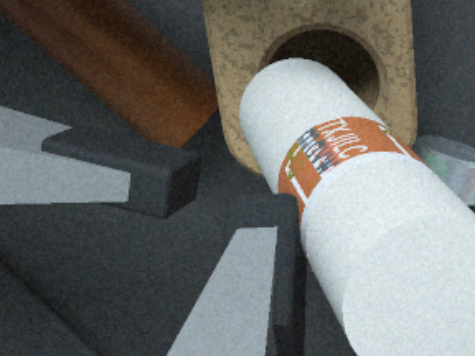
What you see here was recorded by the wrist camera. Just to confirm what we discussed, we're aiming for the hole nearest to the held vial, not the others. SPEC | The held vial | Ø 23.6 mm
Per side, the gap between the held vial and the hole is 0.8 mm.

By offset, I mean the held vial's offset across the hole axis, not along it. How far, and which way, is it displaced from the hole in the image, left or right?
5 mm left

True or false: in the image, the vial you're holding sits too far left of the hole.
True

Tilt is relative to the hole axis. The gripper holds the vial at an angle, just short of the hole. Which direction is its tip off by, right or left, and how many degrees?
Left, 12 degrees

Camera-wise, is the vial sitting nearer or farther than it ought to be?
farther

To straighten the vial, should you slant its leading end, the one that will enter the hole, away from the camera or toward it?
toward

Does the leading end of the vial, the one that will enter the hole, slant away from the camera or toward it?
away

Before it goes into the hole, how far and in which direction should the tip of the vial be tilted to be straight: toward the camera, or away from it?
10° toward the camera
